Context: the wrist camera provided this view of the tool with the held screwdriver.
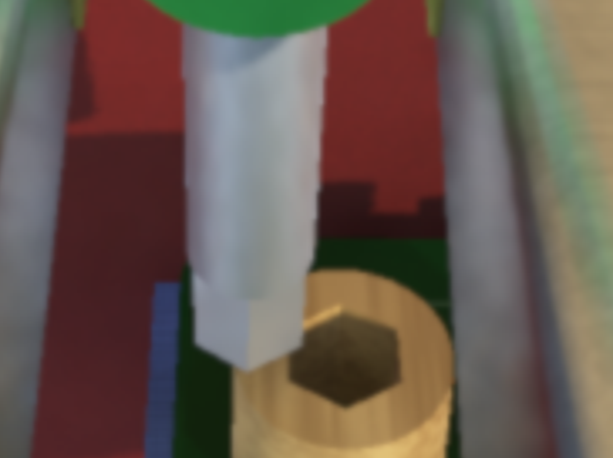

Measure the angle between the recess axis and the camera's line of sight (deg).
39.7
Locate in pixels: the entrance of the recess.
(343, 355)
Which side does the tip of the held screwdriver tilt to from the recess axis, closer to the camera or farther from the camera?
Farther
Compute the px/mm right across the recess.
12.7
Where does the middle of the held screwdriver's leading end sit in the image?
(248, 321)
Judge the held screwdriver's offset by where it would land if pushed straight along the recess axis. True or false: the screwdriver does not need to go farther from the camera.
True
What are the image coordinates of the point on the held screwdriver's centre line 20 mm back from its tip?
(252, 161)
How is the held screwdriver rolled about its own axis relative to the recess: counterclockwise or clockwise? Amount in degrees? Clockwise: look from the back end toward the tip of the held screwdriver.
0.9° clockwise
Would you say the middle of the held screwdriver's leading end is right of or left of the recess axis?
Left
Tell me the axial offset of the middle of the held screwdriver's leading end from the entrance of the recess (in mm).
1.9
